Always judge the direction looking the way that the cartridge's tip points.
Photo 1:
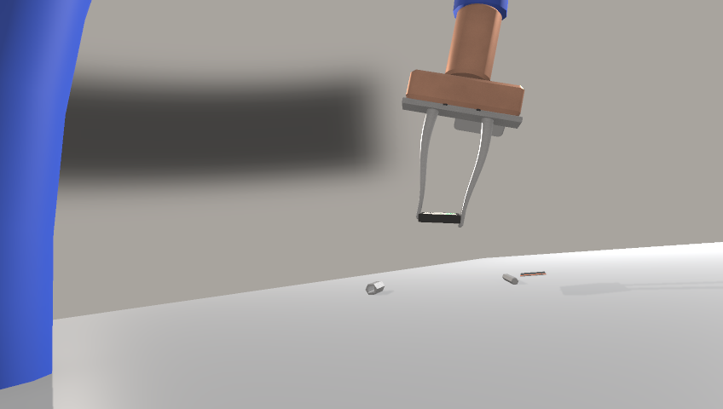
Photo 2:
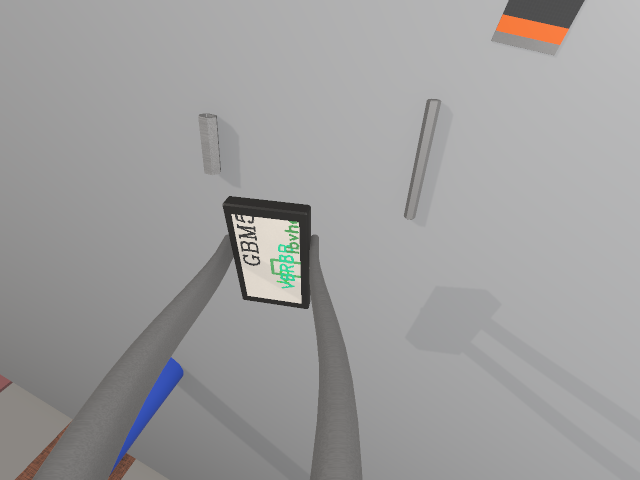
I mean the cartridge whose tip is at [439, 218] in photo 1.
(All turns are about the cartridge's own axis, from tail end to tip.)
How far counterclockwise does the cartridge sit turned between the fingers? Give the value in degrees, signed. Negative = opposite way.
-9
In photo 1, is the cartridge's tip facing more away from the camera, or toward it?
toward
